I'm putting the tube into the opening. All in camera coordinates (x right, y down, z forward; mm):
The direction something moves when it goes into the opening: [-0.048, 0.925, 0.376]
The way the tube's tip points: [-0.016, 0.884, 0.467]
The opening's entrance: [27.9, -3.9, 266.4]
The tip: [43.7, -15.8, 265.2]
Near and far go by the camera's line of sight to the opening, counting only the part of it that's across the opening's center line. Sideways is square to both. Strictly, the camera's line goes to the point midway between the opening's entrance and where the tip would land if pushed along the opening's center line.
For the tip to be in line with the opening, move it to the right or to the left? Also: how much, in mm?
Left, 14.5 mm
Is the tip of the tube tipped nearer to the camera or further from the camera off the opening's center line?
Further
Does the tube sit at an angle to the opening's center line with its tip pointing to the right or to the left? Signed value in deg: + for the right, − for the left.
+1
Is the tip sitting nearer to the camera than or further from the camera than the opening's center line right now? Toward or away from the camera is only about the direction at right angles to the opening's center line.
Further
